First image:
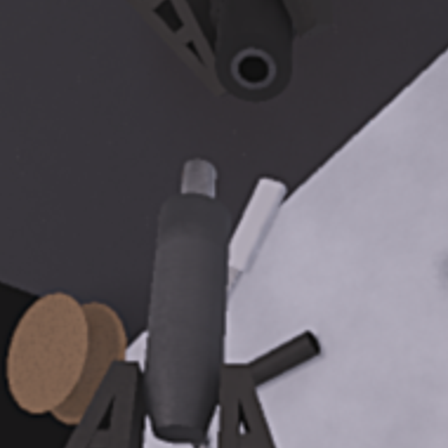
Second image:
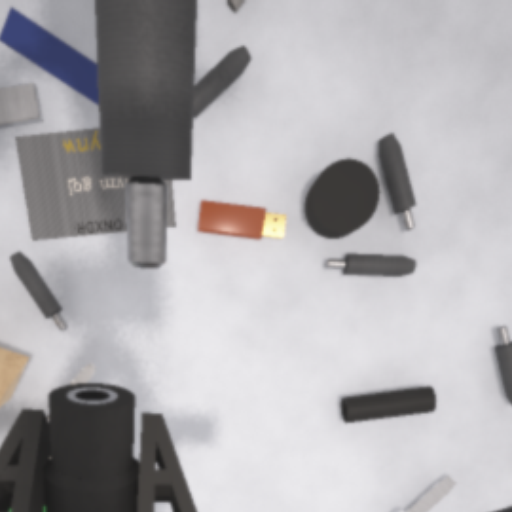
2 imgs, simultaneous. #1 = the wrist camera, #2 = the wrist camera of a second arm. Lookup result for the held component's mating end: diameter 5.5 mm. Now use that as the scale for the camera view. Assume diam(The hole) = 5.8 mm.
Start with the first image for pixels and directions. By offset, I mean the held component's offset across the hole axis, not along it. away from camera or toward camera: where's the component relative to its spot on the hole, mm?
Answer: away from camera, 3 mm
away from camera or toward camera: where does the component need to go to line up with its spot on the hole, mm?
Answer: toward camera, 3 mm
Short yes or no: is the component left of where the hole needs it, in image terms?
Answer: Yes
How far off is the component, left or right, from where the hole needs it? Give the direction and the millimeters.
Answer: 8 mm left
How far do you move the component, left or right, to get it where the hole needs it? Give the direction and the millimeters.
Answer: 8 mm right
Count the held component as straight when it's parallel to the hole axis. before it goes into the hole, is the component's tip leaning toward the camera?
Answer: no
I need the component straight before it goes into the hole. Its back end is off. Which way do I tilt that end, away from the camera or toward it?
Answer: Away from the camera.
